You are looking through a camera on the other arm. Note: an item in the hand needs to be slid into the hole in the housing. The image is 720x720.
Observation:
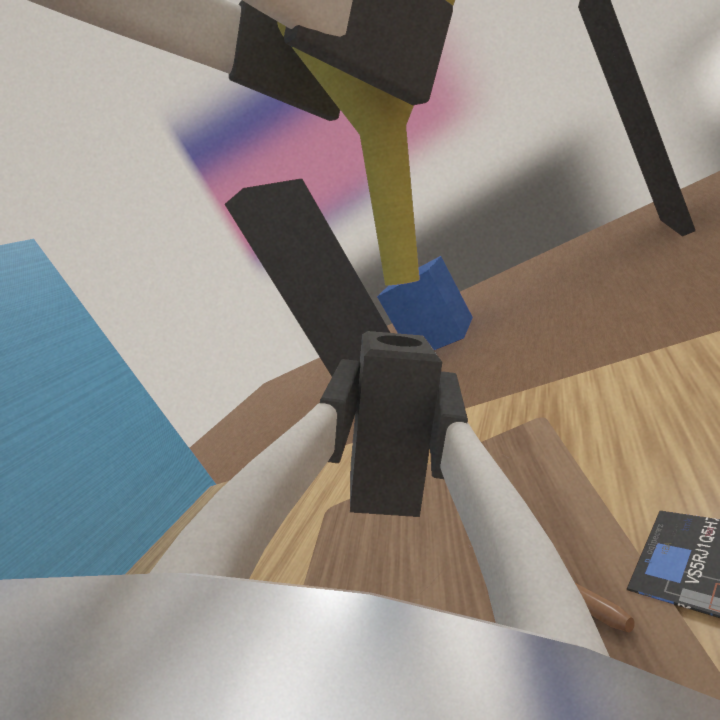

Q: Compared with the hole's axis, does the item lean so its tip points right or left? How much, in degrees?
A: Right, 14°

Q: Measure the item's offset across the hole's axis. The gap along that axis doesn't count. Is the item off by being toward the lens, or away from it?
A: Toward the lens, 7.9 mm.

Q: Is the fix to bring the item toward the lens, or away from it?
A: Away from the lens, 7.9 mm.
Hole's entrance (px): (399, 340)
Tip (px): (402, 282)
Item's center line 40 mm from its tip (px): (382, 128)
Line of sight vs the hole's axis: 77°
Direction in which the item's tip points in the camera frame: [0.16, 0.95, 0.25]

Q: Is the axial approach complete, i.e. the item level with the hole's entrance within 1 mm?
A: No
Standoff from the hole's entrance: 18.7 mm
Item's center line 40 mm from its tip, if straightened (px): (419, 125)
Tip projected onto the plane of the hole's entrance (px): (395, 346)
